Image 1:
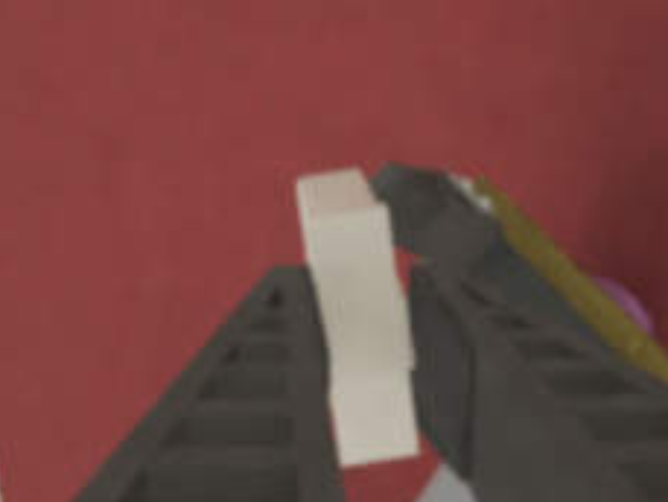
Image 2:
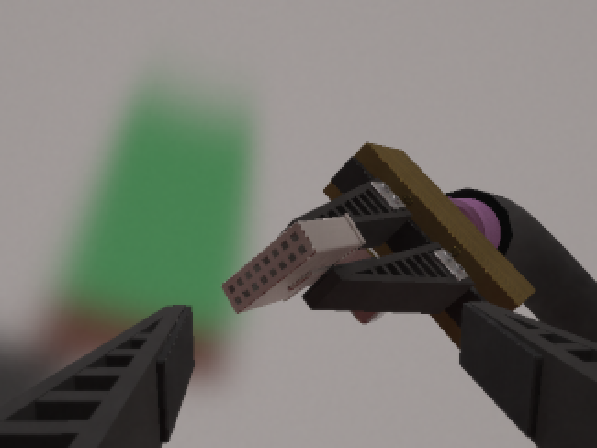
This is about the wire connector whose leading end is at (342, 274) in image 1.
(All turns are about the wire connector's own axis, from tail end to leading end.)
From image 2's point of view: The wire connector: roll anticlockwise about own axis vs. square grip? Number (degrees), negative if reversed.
-9
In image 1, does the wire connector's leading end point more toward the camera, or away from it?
Away
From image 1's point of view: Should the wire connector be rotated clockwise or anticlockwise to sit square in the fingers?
Clockwise
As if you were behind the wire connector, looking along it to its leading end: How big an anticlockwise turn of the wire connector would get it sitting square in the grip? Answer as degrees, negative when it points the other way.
-9
